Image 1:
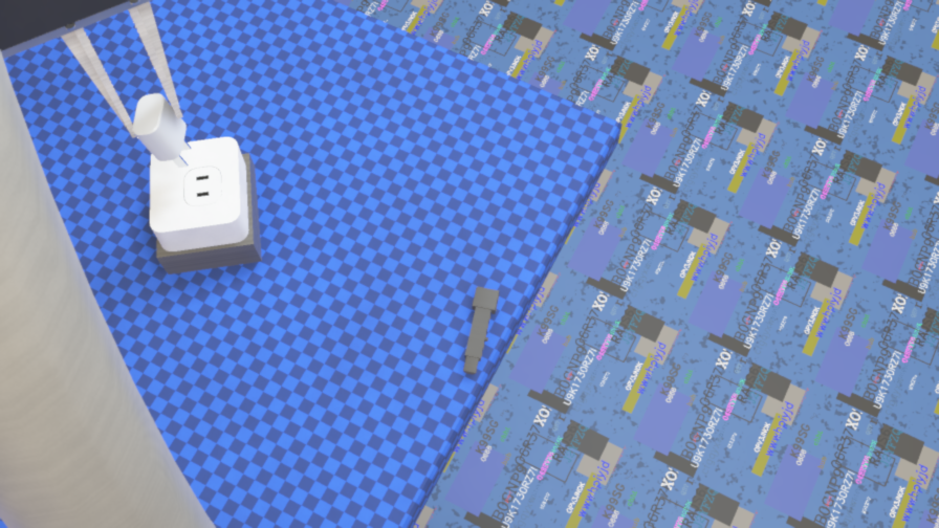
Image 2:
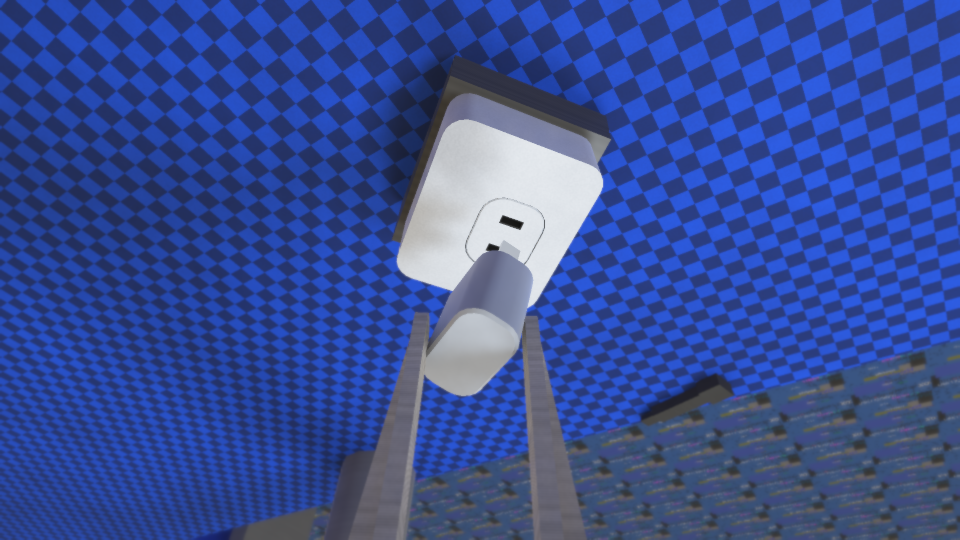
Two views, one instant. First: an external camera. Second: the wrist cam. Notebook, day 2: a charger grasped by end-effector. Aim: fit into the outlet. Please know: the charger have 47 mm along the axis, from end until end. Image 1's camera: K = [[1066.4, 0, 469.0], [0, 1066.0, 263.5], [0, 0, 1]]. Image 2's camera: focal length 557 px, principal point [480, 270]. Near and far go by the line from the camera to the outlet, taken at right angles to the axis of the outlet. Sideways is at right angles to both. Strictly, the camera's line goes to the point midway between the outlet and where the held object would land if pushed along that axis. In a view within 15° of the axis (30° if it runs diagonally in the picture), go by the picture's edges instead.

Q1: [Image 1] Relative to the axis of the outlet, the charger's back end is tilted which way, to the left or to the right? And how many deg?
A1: 11 degrees left
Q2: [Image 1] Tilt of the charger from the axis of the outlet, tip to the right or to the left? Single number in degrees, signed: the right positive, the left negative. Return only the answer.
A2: 11
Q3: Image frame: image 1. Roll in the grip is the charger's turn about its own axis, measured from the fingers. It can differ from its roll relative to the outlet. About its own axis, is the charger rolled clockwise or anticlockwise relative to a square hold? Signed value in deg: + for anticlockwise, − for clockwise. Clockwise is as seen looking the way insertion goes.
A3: -30
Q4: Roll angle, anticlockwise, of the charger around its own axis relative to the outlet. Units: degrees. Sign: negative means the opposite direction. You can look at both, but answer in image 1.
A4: -10
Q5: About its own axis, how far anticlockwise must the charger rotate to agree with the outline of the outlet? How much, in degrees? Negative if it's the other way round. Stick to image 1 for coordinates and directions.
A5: 10
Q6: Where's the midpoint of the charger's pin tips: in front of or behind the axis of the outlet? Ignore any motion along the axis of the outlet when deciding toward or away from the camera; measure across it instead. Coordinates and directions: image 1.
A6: Behind
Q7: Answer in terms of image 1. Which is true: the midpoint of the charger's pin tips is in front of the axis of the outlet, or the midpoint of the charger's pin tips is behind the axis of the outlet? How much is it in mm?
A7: 6.6 mm behind
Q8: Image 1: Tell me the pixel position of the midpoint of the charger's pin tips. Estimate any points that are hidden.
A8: [185, 158]
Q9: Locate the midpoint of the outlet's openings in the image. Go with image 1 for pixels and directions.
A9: [202, 186]
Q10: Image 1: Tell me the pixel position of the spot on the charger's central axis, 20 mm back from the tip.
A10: [169, 139]
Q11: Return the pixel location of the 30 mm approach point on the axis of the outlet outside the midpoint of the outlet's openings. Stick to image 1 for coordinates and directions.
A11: [189, 158]
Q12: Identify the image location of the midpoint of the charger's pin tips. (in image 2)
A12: [500, 260]
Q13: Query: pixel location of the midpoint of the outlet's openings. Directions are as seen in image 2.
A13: [504, 236]
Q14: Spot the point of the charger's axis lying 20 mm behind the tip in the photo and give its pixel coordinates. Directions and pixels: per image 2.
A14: [488, 295]
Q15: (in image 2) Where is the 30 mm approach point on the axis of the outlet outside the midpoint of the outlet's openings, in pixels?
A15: [506, 289]
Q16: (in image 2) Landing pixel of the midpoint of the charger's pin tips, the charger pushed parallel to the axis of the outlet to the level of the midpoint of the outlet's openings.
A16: [499, 220]
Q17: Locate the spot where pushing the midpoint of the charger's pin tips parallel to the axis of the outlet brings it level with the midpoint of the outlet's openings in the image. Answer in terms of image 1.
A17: [195, 179]
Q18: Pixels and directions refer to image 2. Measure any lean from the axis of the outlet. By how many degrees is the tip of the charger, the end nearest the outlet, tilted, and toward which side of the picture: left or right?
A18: 10° to the right
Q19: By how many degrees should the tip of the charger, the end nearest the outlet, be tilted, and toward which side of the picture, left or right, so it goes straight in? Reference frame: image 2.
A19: 10° to the left
